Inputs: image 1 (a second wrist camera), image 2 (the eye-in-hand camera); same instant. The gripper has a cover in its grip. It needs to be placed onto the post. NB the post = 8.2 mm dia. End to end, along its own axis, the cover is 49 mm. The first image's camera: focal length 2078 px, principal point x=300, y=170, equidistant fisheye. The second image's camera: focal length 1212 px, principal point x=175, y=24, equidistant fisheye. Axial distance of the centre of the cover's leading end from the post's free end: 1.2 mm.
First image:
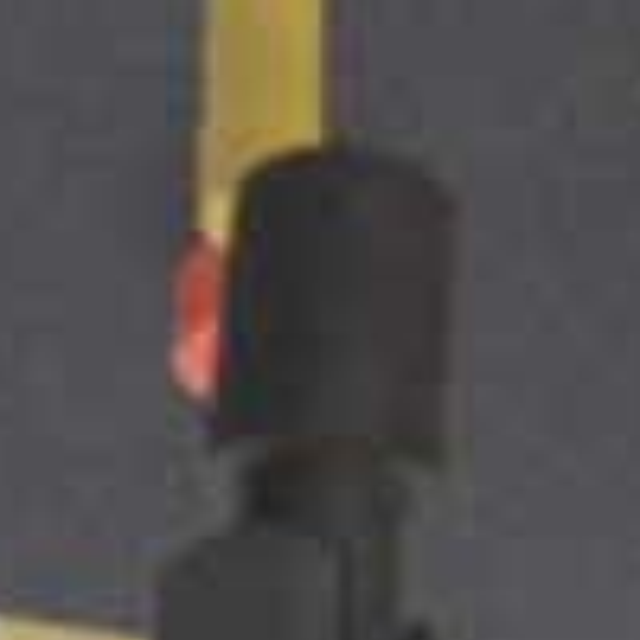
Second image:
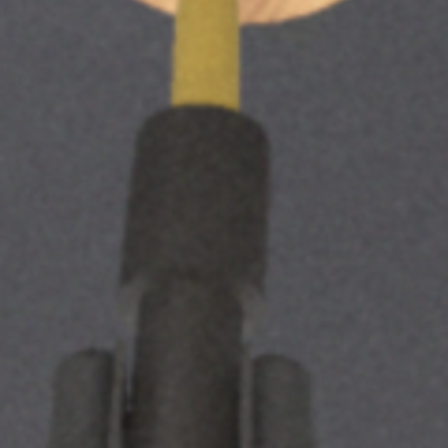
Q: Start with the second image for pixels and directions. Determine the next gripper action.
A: Swing the cover's back end 2.2 deg to the right and 3.9 deg toward the viewer, pivoting on its leading end. Shift the cover 6.2 mm away from the viewer. Then guide it straight on.
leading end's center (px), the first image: x=343, y=209
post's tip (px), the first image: x=261, y=221
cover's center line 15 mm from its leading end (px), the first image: x=328, y=406
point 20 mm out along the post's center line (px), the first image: x=258, y=484
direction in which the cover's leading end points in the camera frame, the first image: [0.08, -0.79, 0.61]
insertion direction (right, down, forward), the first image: [0.00, -0.80, 0.61]
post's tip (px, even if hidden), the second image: x=204, y=178
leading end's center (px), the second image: x=202, y=146
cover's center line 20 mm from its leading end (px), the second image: x=191, y=300
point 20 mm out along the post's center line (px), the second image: x=201, y=320
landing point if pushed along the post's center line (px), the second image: x=202, y=139
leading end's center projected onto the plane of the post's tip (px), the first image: x=343, y=195
